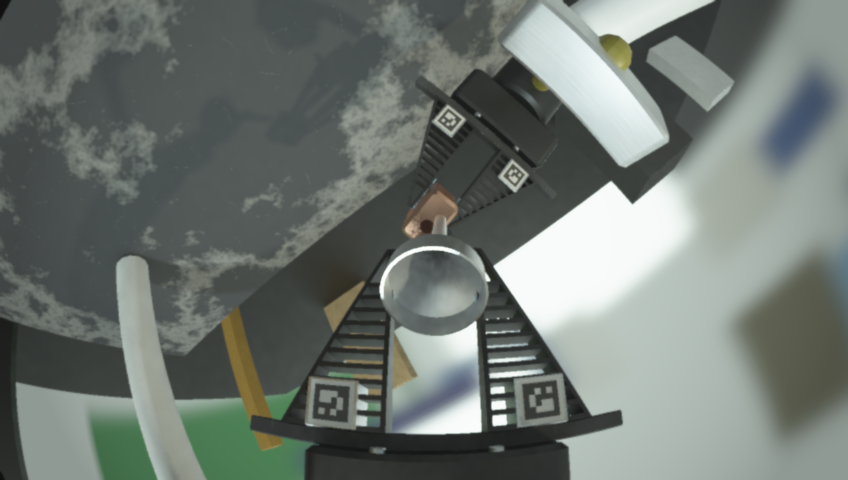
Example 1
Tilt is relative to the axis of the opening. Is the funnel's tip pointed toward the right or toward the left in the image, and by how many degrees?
Toward the right, 2.1°

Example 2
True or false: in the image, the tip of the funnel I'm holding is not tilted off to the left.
True

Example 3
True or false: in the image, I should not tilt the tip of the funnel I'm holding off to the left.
False

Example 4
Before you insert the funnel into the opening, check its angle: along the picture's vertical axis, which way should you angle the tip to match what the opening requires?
Down

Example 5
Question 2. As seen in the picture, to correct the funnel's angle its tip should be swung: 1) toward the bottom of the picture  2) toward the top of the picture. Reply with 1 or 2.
1

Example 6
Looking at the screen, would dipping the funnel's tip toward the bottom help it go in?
Yes

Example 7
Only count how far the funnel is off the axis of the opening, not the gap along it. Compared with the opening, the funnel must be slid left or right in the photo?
Left

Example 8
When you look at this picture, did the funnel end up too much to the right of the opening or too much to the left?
right

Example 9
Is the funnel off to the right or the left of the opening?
It's off to the right.

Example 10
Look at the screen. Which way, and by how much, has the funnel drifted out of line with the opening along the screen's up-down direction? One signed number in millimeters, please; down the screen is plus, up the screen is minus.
-7.8 mm
